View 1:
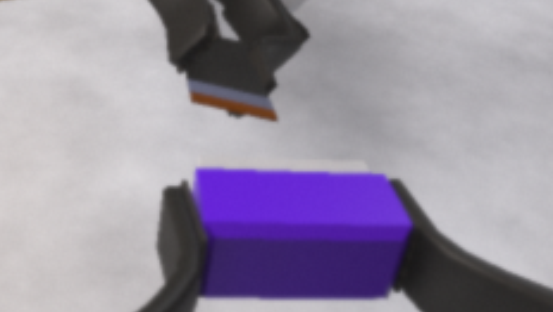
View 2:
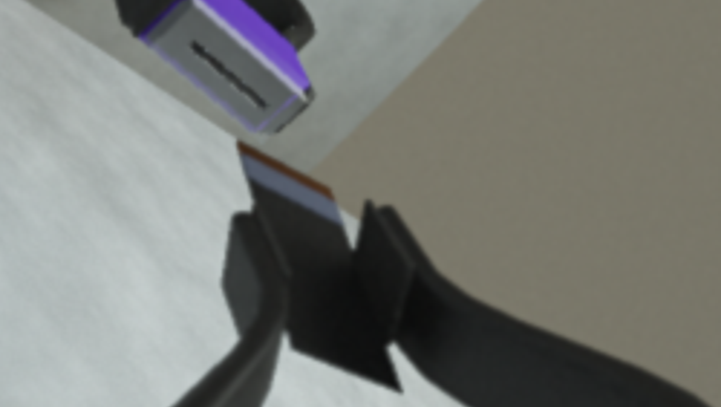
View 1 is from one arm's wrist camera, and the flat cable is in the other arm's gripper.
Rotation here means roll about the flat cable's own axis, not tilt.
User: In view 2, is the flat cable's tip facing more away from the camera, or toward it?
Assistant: away

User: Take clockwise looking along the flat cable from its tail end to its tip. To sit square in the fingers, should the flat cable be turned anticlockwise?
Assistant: yes

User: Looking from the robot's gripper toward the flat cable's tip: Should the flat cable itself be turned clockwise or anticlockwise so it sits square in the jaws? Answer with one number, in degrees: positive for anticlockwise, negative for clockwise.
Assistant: +28

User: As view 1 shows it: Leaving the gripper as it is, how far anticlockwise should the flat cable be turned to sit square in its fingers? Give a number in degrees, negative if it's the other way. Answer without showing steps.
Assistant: -28

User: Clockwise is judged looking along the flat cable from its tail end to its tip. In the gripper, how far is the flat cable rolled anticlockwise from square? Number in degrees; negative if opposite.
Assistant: -28
